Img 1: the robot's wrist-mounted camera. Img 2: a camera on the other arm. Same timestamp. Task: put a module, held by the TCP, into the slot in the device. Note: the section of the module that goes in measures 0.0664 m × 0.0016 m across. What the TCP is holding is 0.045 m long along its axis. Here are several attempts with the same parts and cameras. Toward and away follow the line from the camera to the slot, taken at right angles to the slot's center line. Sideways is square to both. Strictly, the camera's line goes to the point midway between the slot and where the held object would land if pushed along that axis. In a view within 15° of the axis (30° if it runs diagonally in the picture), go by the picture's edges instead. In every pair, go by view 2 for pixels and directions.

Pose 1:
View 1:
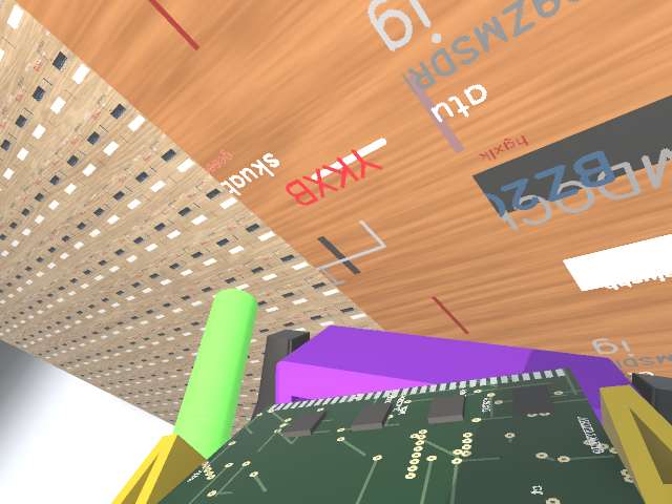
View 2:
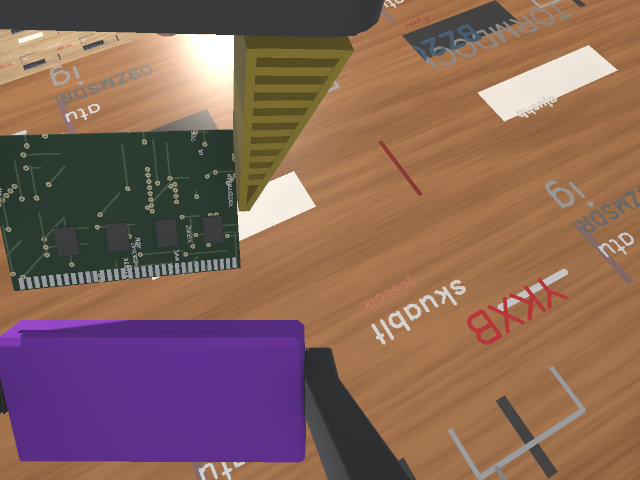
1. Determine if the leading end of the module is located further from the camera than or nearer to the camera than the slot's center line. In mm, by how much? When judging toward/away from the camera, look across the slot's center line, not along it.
11.8 mm further
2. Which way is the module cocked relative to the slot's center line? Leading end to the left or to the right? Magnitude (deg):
0°
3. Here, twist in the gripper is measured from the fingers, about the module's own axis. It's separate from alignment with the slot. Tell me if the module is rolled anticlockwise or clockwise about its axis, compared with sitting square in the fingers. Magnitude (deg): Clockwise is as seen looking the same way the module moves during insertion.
0°
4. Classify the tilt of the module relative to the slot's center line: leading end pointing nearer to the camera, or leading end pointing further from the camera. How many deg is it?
0°
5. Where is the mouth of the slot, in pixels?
(130, 331)
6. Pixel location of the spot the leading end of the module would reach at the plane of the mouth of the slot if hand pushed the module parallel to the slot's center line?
(138, 313)

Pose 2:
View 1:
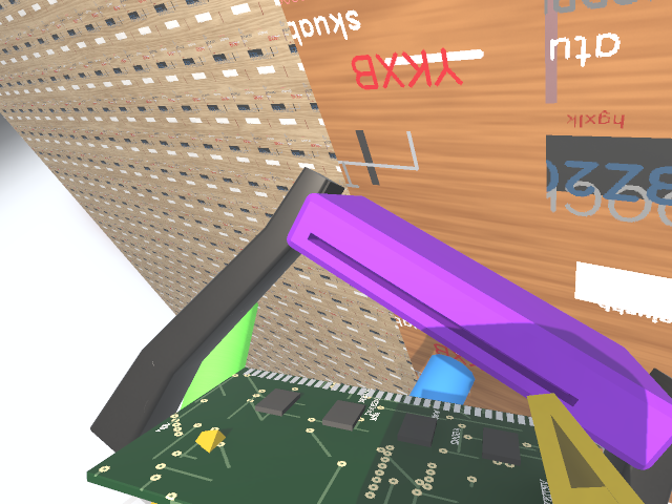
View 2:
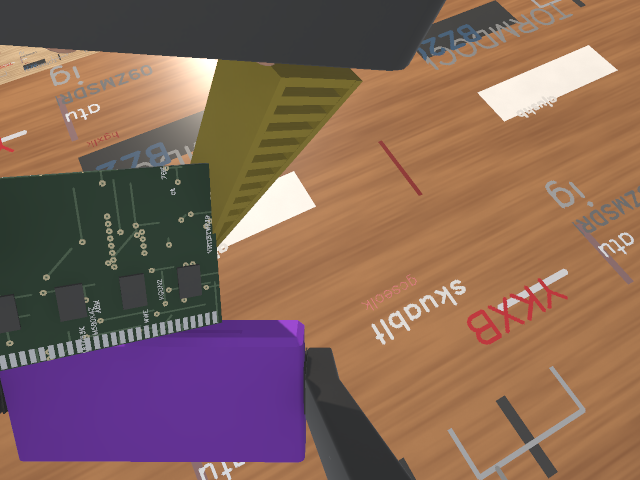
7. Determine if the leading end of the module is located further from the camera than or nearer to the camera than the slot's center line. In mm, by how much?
18.1 mm nearer
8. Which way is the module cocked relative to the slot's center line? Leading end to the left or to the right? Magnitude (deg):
0°
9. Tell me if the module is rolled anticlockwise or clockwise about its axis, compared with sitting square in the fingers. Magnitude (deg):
17° clockwise
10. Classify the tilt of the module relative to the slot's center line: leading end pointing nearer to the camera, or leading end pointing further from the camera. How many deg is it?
0°
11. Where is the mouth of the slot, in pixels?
(130, 331)
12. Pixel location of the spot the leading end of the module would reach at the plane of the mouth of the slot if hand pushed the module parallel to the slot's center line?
(96, 370)

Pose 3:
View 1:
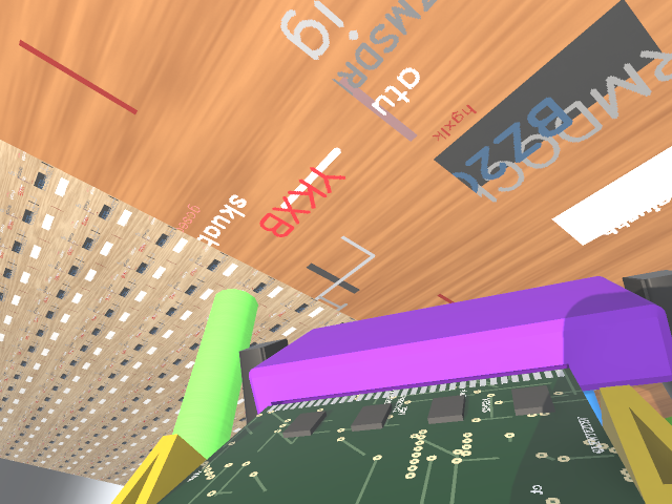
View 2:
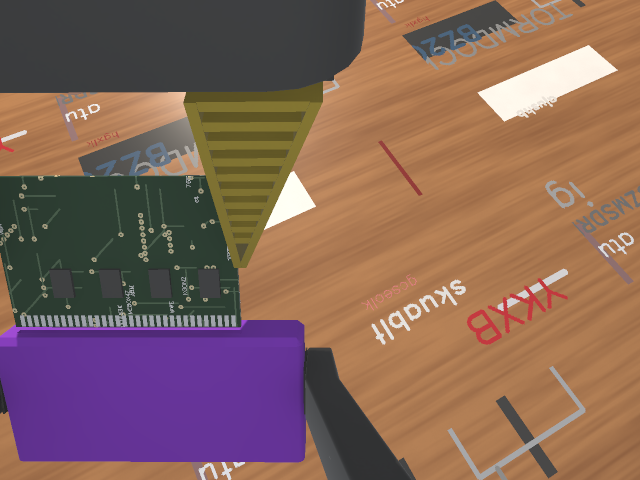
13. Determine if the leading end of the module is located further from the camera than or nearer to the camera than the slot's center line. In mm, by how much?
0.0 mm
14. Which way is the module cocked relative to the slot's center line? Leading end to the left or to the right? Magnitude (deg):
0°
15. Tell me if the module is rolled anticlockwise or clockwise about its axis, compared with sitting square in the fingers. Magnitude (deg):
0°
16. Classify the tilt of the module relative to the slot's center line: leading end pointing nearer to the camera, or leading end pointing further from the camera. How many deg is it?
0°
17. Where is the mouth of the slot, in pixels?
(130, 331)
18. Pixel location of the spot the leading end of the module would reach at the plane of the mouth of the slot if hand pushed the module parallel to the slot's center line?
(130, 331)

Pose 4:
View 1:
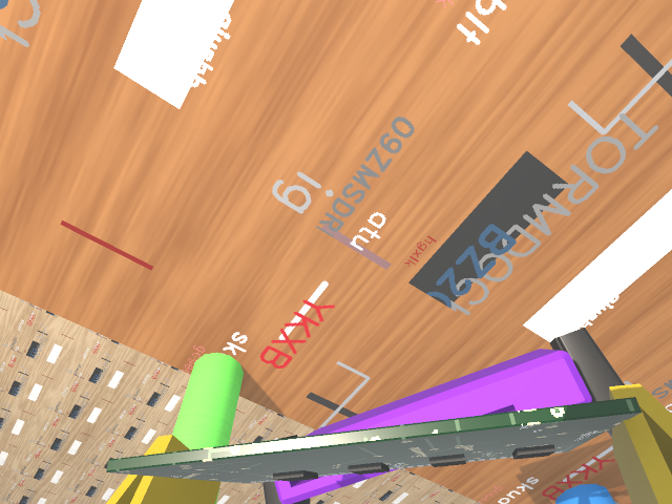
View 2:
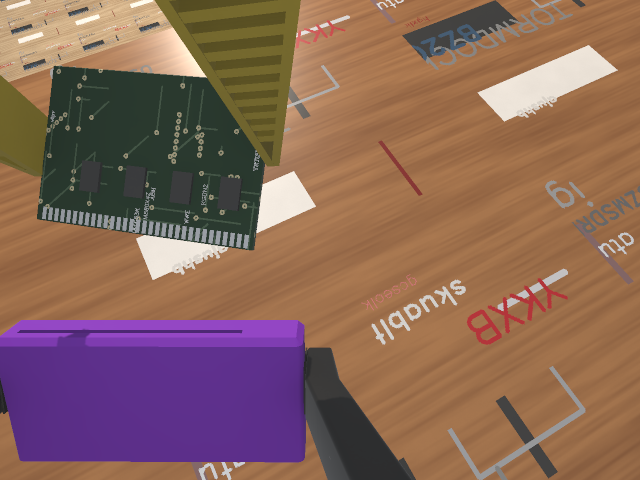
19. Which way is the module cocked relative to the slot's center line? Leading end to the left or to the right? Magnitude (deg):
13° left
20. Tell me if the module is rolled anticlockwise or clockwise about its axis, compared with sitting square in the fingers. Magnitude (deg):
2° anticlockwise
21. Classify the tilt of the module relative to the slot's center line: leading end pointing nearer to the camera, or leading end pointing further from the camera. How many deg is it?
11° nearer
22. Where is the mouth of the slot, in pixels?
(130, 331)
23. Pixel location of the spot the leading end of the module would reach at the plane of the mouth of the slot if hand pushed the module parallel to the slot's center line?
(152, 329)

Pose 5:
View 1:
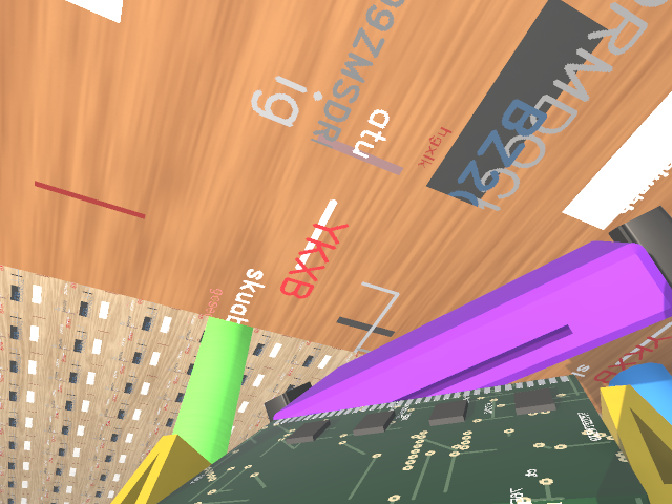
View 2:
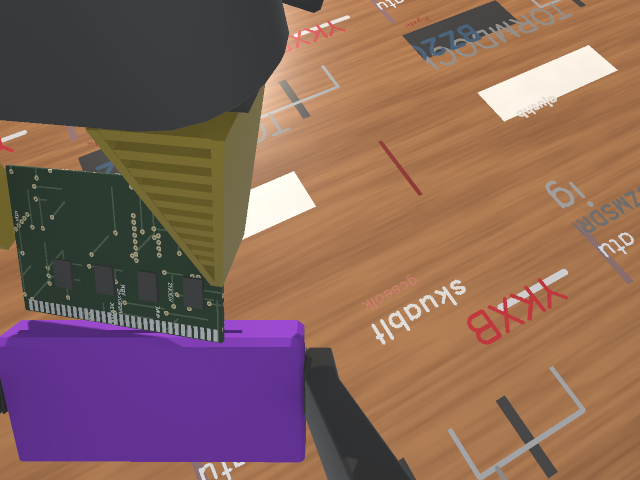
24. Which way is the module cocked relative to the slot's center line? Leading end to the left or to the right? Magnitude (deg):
3° left
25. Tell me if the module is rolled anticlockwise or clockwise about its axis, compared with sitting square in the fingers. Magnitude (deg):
2° anticlockwise
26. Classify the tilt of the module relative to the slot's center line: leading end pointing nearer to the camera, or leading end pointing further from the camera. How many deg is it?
0°
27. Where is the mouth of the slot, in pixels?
(130, 331)
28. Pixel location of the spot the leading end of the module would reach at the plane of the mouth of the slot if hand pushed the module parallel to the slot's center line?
(121, 331)

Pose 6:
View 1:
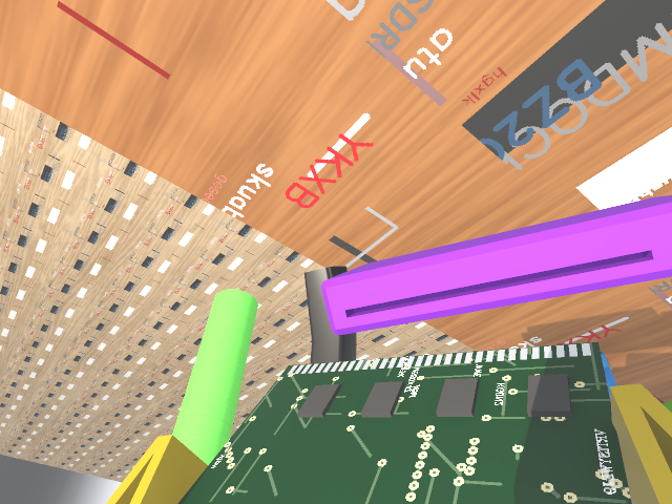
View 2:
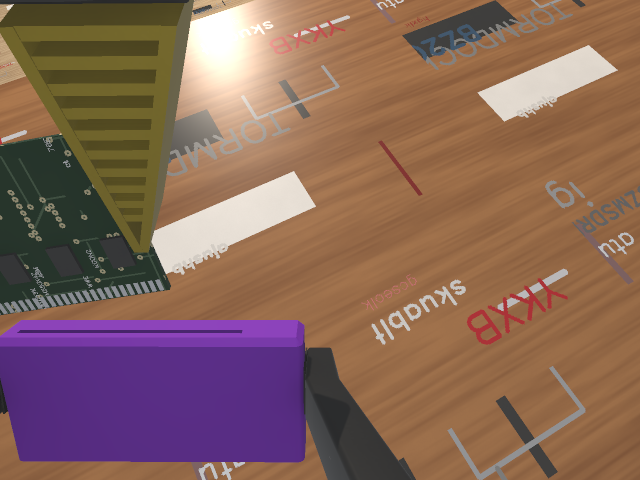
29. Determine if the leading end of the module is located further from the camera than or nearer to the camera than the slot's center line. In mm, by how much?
1.5 mm nearer
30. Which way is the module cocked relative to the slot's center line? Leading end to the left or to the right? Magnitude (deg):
16° right
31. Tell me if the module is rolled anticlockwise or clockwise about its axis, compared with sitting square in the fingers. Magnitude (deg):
1° anticlockwise
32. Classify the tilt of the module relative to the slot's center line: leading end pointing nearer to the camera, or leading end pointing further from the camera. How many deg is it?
10° further
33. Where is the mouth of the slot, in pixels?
(130, 331)
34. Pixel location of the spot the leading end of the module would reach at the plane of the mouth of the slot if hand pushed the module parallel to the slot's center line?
(60, 349)
